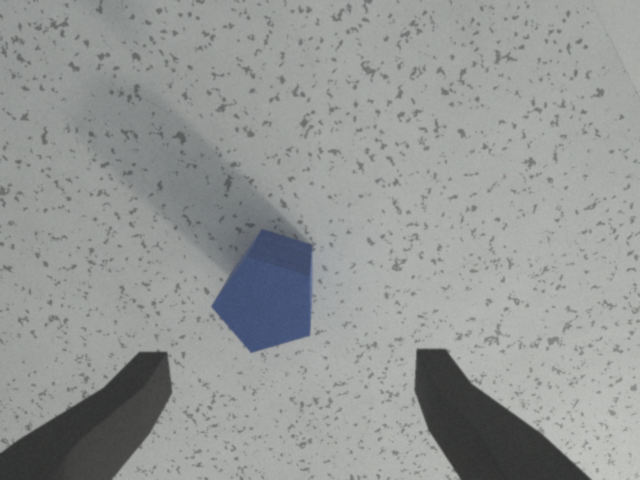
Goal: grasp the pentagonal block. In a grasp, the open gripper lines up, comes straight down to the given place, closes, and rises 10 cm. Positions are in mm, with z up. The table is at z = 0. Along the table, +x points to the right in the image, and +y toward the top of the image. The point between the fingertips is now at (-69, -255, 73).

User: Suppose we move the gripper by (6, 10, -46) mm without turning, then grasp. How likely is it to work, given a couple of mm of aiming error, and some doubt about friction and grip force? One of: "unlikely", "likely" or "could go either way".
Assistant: could go either way
